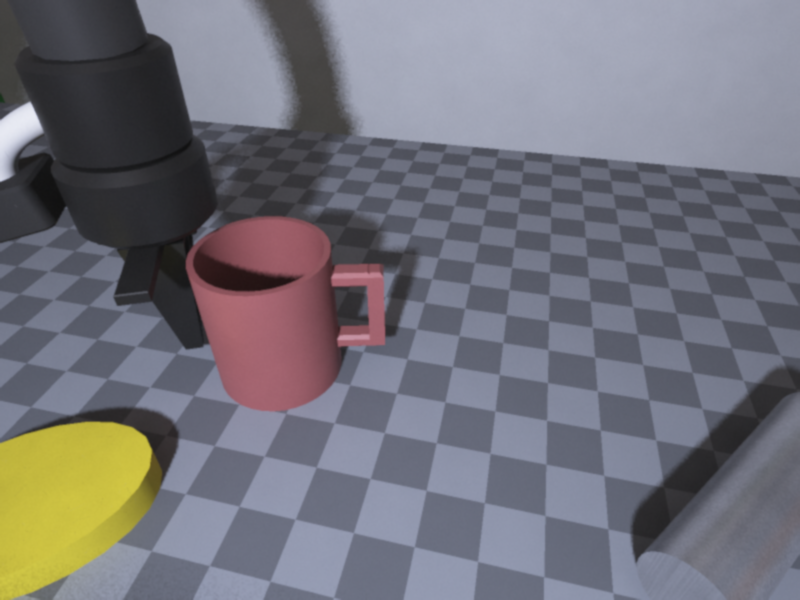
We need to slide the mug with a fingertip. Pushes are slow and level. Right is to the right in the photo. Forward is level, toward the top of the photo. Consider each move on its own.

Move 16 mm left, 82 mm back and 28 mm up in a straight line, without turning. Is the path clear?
Yes.

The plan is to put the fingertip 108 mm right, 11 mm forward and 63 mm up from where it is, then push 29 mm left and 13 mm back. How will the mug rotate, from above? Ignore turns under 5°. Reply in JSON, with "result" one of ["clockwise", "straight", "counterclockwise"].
{"result": "straight"}

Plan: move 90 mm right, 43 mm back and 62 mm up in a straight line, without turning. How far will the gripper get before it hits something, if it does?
About 3 mm
